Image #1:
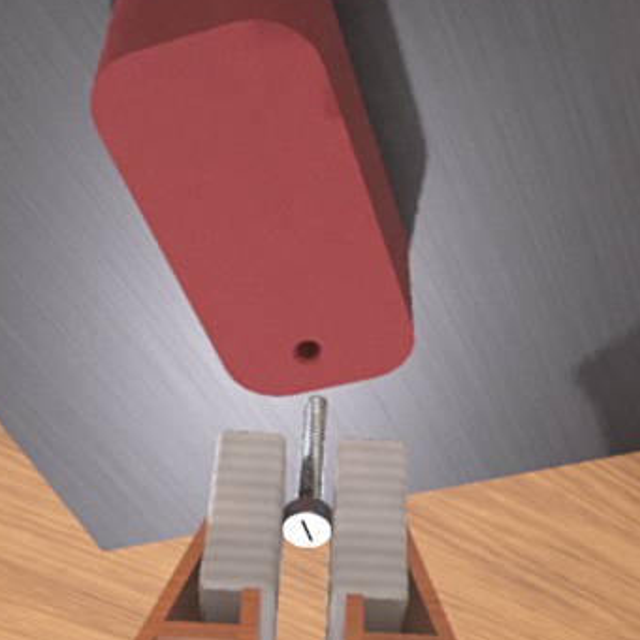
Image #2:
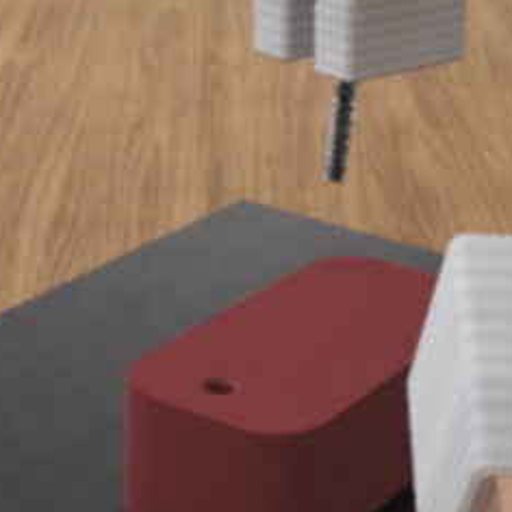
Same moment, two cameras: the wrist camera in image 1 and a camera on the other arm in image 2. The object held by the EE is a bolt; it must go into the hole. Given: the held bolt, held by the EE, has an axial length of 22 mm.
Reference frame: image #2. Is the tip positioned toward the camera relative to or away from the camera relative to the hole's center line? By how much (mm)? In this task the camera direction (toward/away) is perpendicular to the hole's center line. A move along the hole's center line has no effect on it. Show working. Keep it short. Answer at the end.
Image #2: tip at [334, 180], hole at [220, 385]
Image #1: tip at [316, 403], hole at [308, 352]
Let g be the gap along the axis, d the offset away from image #2's camera, and s the offset to the right in image #2
s ≈ 13.7 mm
In image #2 it looks 27.9 mm out along the axis: 0.89 g + 0.45 d - 0.02 s = 27.9
In image #1 it looks 6.4 mm out along the axis: 0.7 g - 0.45 d - 0.56 s = 6.4
Solving: g = 26.6 mm, d = 10.1 mm
Final answer: 10.1 mm away
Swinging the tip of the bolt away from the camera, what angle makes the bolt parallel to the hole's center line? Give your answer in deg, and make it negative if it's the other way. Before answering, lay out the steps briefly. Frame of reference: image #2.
Tip at [334, 180]
10 mm back along its center line: [343, 106]
If it were straight, that would be at [339, 108]
The difference has a component of 2.4 px away from the camera
At about 2.24 px/mm, that's 2.4 / 2.24 = 1.1 mm
Its tail end leans asin(1.1 / 10) = 6° that way, so its tip points toward the camera
Final answer: 6
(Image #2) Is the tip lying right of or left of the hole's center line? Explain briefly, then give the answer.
Tip at [334, 180], hole at [220, 385]
Gap along the axis ≈ 26.5 mm
Pushed straight in, it lands at [322, 359]
Its miss has a component of 100.6 px right
Scale that way ≈ 7.33 px/mm
Offset = 100.6 / 7.33 = 13.7 mm
Final answer: right
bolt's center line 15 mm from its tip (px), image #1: [310, 485]
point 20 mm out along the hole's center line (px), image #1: [306, 451]
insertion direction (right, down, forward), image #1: [0.00, -0.77, 0.64]
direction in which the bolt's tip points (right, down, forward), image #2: [-0.10, 0.95, 0.29]
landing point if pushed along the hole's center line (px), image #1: [318, 266]
